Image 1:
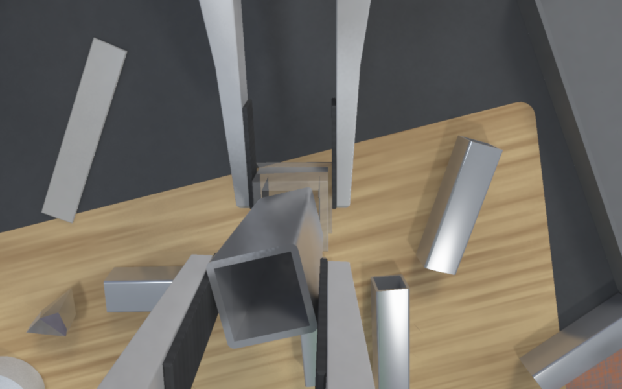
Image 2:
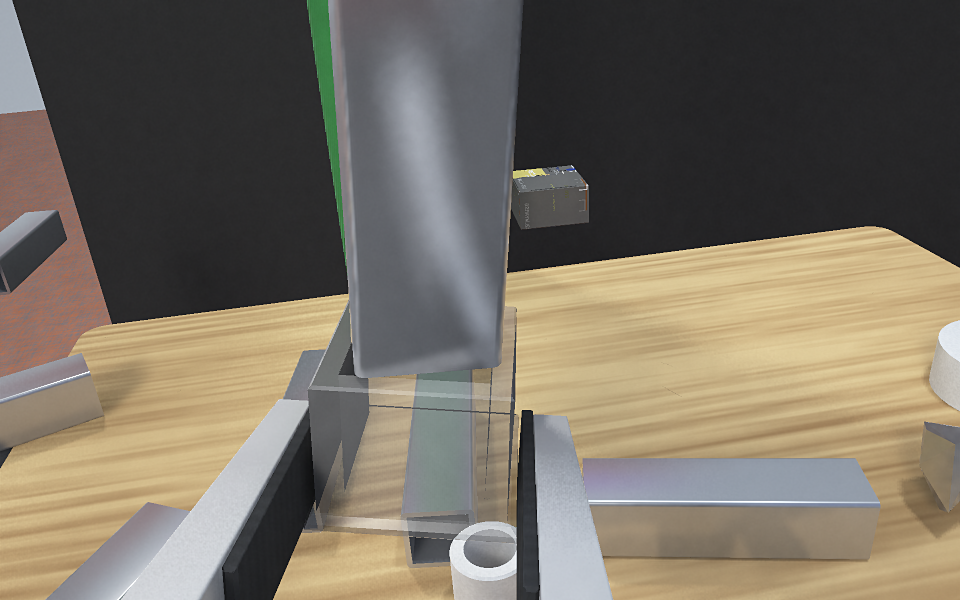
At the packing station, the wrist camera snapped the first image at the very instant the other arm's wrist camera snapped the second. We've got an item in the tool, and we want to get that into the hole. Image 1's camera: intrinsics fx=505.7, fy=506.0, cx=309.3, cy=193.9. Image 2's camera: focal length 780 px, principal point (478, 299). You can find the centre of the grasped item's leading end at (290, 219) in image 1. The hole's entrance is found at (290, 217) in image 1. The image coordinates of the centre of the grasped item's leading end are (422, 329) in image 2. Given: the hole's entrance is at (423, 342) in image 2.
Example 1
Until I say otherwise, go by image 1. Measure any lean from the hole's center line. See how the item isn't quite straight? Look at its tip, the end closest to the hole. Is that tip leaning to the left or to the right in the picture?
Right
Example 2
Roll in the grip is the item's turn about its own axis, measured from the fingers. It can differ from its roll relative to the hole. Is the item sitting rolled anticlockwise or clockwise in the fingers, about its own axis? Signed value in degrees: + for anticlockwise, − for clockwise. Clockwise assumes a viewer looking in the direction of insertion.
16
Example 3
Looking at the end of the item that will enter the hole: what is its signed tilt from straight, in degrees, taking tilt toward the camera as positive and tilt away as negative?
-7°
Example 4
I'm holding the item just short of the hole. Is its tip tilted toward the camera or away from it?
Away from the camera.
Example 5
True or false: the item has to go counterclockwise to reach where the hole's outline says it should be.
False.
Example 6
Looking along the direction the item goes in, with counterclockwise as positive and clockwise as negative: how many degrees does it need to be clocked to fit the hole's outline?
-13°
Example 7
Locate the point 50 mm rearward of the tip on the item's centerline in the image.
(275, 260)
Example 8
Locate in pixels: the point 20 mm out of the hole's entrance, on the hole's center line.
(286, 238)
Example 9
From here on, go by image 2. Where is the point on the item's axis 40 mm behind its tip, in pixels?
(419, 49)
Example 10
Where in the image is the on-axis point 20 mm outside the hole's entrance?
(423, 211)
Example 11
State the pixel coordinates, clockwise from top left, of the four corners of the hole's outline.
(366, 306), (495, 314), (490, 383), (338, 374)
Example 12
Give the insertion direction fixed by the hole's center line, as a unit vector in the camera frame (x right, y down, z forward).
[-0.04, 0.90, 0.44]
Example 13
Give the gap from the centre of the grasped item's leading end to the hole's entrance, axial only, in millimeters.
2 mm
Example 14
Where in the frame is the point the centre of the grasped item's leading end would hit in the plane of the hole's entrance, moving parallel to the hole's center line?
(421, 342)
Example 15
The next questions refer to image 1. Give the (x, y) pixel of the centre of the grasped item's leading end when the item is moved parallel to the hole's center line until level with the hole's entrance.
(291, 217)
